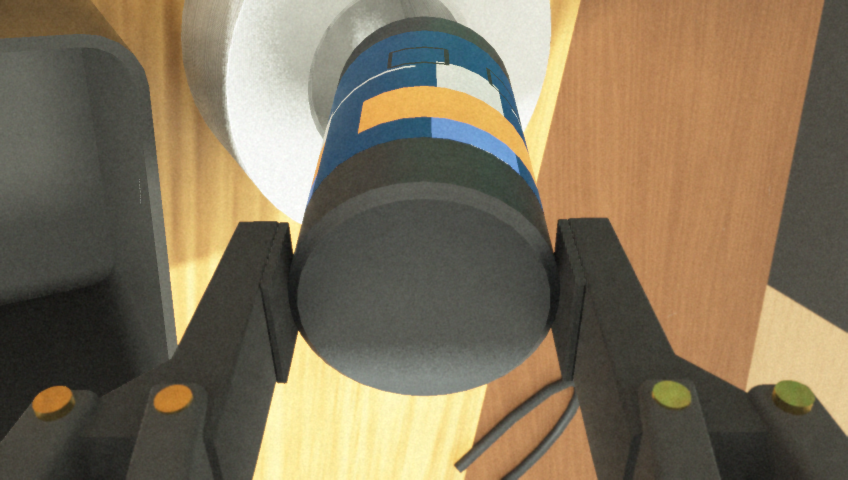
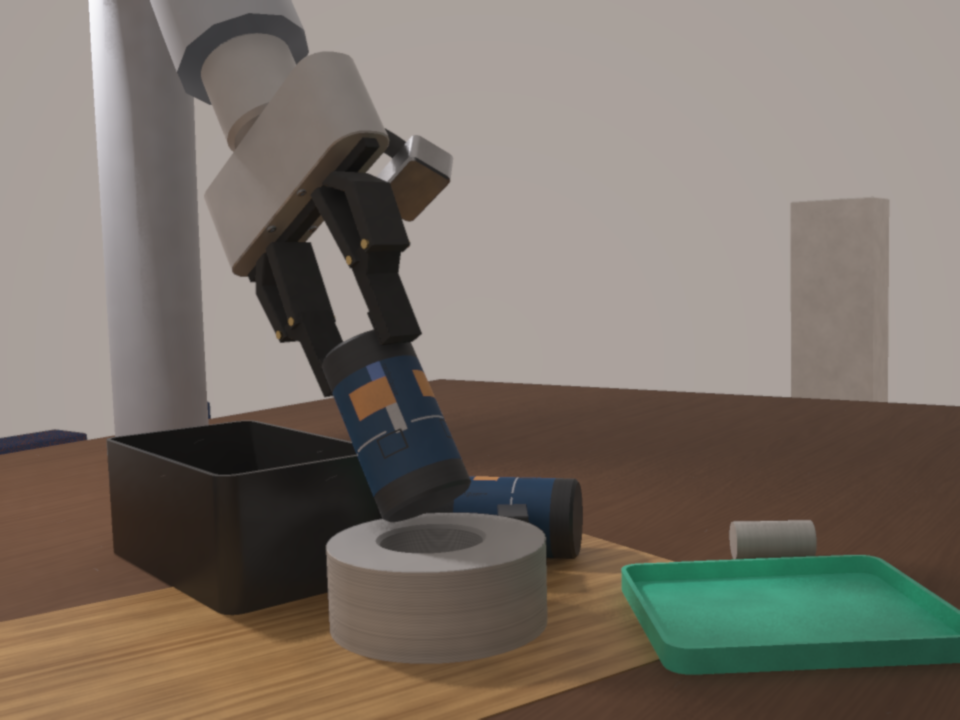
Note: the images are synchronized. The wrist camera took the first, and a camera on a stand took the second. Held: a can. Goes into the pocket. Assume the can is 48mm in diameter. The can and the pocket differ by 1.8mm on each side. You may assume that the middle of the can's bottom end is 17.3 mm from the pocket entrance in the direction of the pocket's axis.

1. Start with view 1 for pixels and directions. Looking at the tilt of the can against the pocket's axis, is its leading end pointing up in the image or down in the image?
up
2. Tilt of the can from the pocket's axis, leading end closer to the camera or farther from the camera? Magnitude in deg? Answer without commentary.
25° farther
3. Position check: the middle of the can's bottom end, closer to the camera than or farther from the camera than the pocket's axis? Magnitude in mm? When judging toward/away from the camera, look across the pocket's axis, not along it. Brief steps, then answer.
View 1: leading end at (424, 101), pocket at (395, 80)
View 2: leading end at (428, 503), pocket at (431, 537)
Let g be the gap along the axis, d the offset away from view 1's camera, and s the offset downward in view 1
s ≈ 0.6 mm
In view 1 it looks 9.6 mm out along the axis: 0.58 g + 0.82 d = 9.6
In view 2 it looks 16.8 mm out along the axis: 0.97 g - 0.26 d - 0.01 s = 16.8
Solving: g = 17.2 mm, d = -0.5 mm
Answer: 0.5 mm closer
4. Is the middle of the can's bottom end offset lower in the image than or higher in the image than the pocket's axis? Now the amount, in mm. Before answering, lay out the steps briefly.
Leading end at (424, 101), pocket at (395, 80)
Gap along the axis ≈ 17.3 mm
Pushed straight in, it lands at (393, 81)
Its miss has a component of 2.1 px down in the image
Scale that way ≈ 3.46 px/mm
Offset = 2.1 / 3.46 = 0.6 mm
Answer: 0.6 mm lower
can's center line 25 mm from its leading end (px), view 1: (424, 141)
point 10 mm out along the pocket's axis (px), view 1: (413, 91)
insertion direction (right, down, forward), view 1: [-0.52, -0.47, 0.71]
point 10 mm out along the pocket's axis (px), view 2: (430, 518)
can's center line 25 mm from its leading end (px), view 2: (410, 458)
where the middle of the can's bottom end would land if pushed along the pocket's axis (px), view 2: (430, 537)
